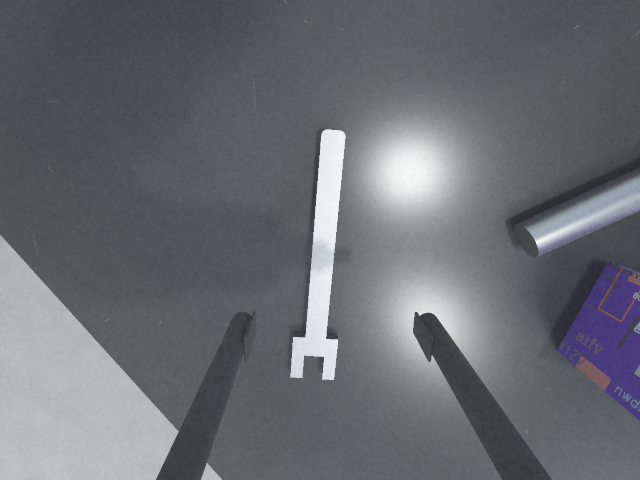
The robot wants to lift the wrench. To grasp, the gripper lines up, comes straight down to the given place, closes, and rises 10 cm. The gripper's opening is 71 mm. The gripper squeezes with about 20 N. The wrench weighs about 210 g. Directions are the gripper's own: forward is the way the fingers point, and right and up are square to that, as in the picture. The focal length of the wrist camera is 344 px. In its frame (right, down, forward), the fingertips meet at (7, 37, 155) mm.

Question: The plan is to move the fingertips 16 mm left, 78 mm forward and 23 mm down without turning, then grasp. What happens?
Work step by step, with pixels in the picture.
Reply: Open fingertips: (252, 295) and (355, 295)
Their height above the table: 14 mm
Way in: clear.
Between the pads: nothing. They close 6 mm short of it.
Answer: The fingers miss it, and close on air.
